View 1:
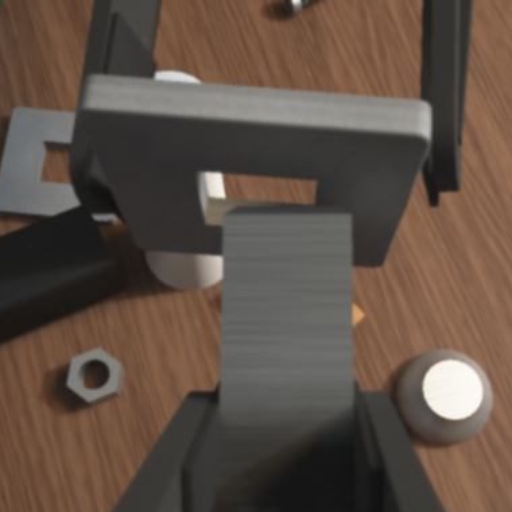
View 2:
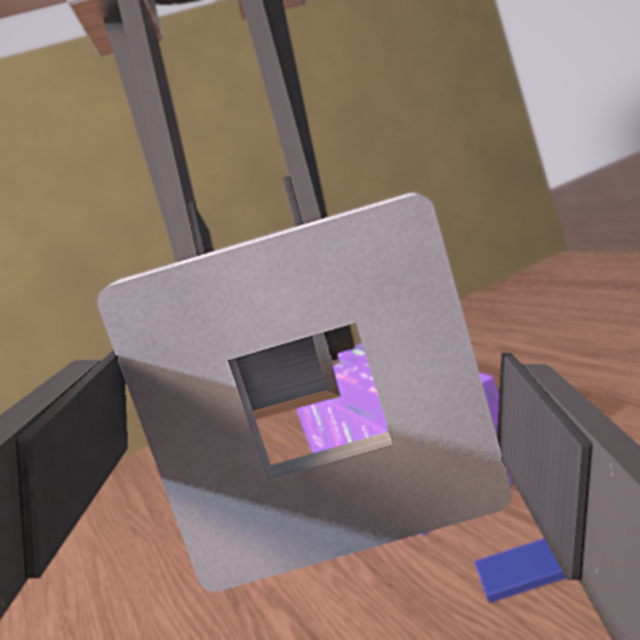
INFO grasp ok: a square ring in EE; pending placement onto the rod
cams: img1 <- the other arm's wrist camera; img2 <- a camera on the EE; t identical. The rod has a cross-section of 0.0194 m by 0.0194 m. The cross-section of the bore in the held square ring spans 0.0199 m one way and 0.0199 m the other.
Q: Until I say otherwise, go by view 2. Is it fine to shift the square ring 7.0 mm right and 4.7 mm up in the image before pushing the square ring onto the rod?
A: Not yet. That move goes the wrong way. Swing the square ring's tail end 8 deg up in the image, pivoting on its leading end. Move the square ring 7.0 mm left and 4.7 mm up in the image. Then guide it straight on.
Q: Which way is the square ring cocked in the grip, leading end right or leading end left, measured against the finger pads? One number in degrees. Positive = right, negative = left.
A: 0
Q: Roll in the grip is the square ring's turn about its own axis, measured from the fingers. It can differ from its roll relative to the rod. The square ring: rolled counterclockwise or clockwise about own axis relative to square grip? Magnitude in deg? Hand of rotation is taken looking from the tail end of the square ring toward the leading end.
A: counterclockwise, 17 deg
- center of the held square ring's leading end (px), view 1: [257, 204]
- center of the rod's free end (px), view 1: [288, 221]
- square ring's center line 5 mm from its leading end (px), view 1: [260, 178]
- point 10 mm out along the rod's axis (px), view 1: [288, 163]
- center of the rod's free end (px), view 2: [269, 357]
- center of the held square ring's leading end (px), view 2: [312, 391]
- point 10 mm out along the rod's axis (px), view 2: [266, 365]
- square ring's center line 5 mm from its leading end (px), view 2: [311, 401]
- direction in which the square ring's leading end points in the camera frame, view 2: [-0.02, -0.19, 0.98]
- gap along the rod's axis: 5.1 mm
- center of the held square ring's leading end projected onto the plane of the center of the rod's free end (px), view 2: [311, 385]
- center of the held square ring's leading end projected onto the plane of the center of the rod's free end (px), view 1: [257, 232]
